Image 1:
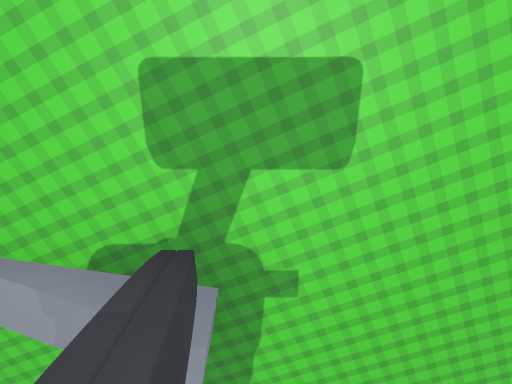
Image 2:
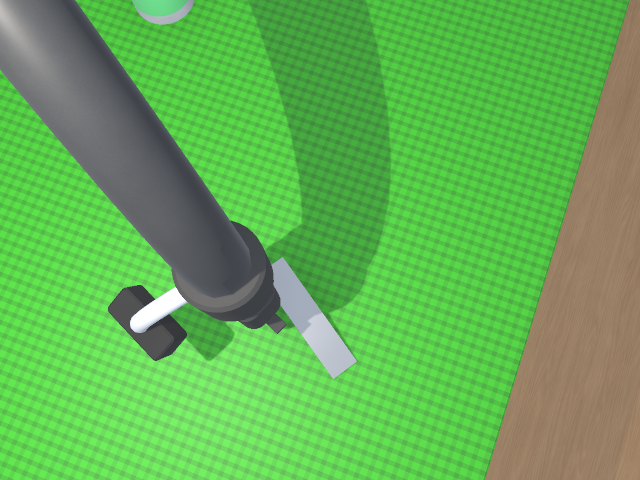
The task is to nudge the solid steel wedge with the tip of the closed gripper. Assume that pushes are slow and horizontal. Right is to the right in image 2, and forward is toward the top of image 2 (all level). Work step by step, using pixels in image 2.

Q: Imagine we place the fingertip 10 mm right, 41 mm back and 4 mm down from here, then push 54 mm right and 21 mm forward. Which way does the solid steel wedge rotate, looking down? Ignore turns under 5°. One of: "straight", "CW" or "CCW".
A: Center of mass: [298, 305]
Path: [262, 346] to [320, 323]
Looking along the push, its line passes 24 mm right of the center of mass.
Pushing on the right turns it counterclockwise.
Answer: CCW
